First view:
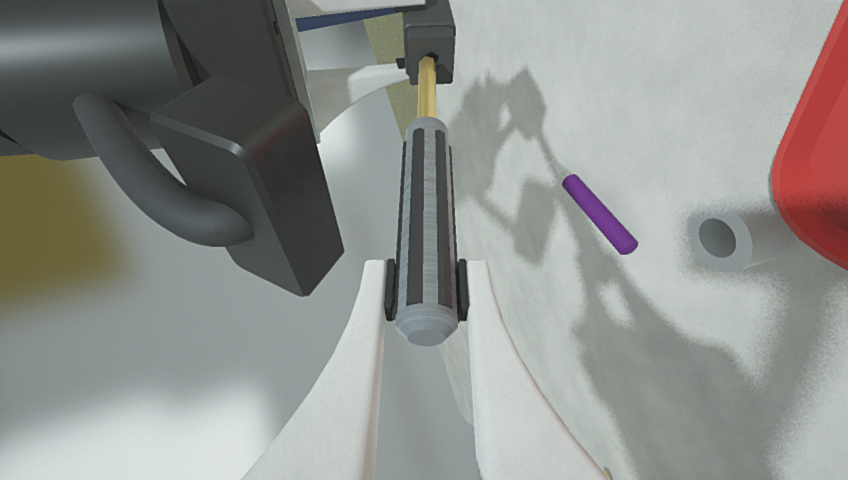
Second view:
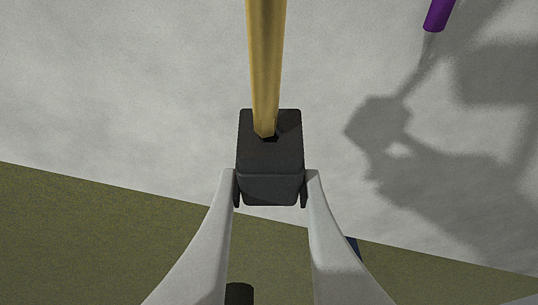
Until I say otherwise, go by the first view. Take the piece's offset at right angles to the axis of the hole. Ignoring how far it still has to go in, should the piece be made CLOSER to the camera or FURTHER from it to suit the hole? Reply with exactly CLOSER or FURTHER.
FURTHER
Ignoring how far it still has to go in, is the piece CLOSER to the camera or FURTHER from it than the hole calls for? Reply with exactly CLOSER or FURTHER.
CLOSER
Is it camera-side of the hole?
Yes.
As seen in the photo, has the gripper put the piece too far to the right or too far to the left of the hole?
It has put it too far to the left.
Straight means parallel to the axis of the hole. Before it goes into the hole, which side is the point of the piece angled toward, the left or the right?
It's angled toward the right.
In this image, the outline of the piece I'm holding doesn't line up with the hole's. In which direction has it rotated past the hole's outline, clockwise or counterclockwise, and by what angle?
Counterclockwise, 15°.
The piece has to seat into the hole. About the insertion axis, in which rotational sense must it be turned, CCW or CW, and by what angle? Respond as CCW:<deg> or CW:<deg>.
CW:15
